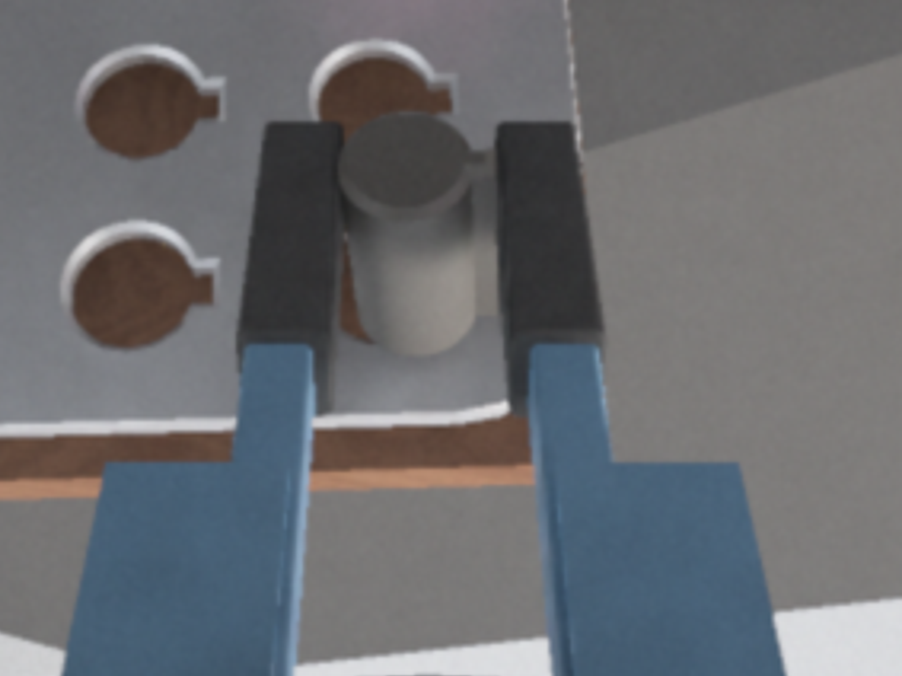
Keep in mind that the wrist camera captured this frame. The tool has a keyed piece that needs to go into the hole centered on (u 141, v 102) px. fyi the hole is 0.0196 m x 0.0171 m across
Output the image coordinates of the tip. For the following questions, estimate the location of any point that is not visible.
(417, 307)
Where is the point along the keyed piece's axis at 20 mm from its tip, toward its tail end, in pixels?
(410, 223)
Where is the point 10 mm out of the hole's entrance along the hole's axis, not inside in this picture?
(130, 66)
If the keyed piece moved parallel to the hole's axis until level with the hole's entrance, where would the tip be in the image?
(417, 311)
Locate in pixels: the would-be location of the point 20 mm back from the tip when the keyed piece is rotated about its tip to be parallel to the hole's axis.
(418, 245)
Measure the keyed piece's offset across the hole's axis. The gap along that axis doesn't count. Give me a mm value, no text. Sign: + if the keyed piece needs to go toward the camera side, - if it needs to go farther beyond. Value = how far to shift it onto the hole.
-38.8
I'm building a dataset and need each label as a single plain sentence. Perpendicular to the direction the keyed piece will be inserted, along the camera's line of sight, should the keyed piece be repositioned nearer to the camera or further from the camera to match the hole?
It should be repositioned further from the camera.
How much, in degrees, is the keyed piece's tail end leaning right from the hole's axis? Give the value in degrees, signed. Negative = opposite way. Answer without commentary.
-1
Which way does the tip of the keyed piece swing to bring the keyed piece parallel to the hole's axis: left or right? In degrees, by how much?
1 deg left
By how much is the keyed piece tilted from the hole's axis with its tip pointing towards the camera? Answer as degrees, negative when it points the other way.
9
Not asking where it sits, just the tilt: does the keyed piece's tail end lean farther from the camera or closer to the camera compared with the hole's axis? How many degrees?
9 deg farther
